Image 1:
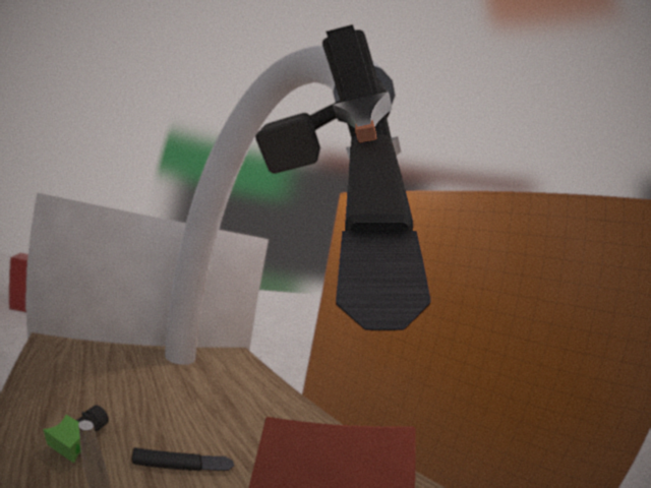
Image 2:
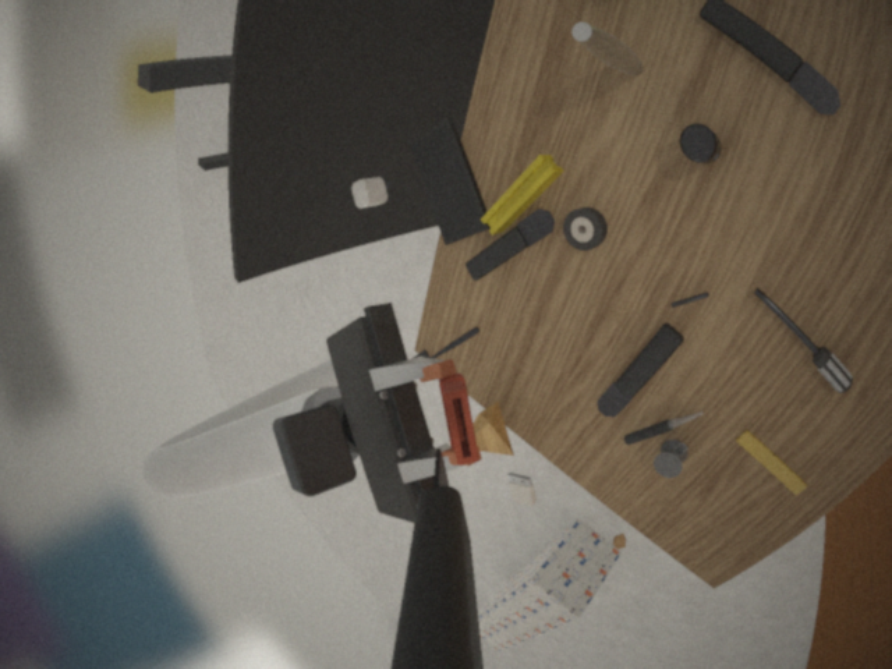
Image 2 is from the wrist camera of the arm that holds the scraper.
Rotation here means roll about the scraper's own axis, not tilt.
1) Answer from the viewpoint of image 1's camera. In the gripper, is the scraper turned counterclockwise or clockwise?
Clockwise
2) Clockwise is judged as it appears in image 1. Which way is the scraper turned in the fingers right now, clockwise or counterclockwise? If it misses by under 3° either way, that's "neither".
Clockwise
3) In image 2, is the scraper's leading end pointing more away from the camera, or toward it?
Away
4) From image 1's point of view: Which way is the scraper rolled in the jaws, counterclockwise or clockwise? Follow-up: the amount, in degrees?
Clockwise, 12°
